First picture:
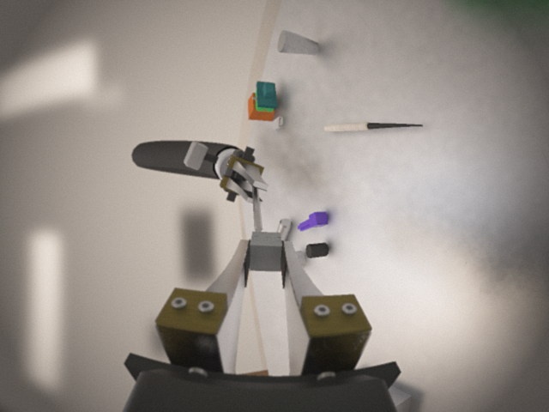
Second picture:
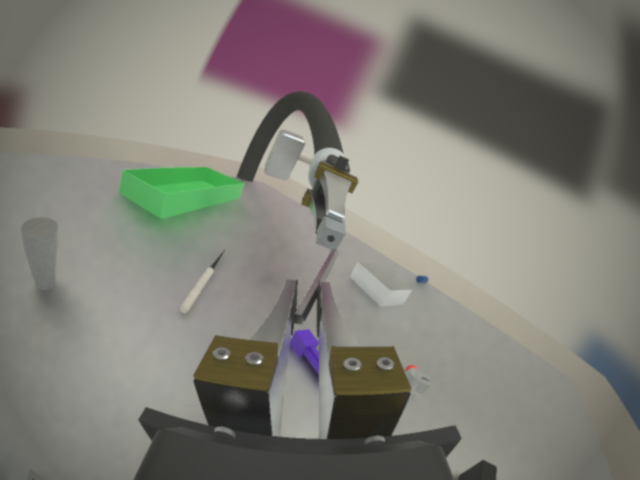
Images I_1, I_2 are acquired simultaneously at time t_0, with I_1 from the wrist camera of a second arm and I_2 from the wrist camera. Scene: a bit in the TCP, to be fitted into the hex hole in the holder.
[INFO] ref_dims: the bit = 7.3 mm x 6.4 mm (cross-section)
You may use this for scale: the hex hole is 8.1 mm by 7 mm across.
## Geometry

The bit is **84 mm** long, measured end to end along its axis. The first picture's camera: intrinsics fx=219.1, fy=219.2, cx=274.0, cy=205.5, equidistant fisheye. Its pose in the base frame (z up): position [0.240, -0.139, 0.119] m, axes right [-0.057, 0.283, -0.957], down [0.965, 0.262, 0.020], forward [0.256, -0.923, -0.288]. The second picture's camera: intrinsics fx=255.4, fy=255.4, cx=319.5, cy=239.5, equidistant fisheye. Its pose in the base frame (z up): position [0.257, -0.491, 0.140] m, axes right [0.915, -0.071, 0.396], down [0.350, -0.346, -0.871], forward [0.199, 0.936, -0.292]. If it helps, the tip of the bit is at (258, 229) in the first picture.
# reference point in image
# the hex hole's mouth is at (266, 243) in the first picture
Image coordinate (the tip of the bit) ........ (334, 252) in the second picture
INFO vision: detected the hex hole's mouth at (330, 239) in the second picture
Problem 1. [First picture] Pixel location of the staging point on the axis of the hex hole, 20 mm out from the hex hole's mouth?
(266, 233)
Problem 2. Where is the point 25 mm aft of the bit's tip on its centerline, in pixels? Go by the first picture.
(257, 213)
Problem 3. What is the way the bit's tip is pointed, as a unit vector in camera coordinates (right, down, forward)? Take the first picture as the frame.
[0.11, 0.53, -0.84]
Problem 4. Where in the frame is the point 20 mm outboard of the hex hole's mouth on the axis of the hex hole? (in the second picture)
(330, 253)
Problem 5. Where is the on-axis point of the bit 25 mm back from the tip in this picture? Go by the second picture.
(326, 267)
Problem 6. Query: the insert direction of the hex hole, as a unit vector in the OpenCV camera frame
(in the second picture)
[0.04, -0.56, 0.83]
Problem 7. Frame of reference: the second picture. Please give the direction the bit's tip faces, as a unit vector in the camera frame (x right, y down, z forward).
[0.26, -0.35, 0.90]
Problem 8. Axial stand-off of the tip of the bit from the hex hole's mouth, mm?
27.7 mm
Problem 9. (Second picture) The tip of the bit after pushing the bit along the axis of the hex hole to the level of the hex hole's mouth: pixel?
(334, 233)
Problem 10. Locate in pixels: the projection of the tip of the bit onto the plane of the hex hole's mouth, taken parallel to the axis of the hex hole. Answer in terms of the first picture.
(256, 243)
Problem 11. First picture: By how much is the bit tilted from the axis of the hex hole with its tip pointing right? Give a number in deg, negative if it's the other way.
7
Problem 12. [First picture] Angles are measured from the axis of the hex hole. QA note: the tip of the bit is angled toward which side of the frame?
Right
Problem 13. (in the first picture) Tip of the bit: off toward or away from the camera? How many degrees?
Away, 17°
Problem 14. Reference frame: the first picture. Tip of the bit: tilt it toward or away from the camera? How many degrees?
Toward, 17°
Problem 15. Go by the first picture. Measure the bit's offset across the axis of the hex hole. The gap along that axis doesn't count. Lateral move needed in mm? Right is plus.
6.9 mm
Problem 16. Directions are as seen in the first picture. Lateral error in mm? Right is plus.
-6.9 mm
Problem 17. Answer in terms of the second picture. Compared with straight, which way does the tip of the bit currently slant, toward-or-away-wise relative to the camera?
Away from the camera
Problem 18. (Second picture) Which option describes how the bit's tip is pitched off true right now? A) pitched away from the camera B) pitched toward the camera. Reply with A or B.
A
